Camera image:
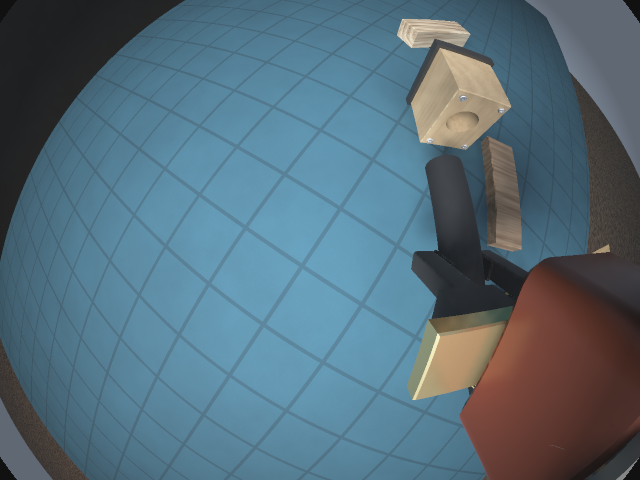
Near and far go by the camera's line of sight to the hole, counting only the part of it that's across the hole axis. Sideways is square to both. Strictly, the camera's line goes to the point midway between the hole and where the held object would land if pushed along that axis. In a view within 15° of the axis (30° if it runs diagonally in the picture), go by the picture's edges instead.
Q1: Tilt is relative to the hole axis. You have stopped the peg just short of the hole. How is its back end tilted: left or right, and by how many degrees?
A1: Right, 3°
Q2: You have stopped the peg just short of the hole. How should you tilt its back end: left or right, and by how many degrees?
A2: Left, 3°
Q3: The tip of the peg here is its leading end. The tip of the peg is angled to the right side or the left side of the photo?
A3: It is angled to the left side.
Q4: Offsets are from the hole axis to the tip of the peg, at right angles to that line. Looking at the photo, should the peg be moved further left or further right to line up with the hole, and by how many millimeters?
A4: Further right, 18.7 mm
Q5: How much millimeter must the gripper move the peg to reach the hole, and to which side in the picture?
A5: 18.7 mm to the right
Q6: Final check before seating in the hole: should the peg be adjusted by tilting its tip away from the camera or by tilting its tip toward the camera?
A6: It should be adjusted by tilting its tip 6° toward the camera.
